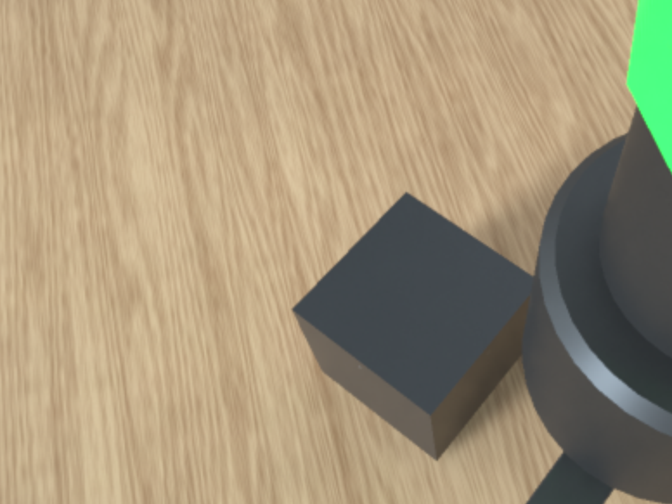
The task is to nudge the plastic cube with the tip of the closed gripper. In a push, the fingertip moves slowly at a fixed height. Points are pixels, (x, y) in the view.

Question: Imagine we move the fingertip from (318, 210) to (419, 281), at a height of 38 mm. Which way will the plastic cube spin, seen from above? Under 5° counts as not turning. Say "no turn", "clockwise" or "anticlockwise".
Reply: clockwise
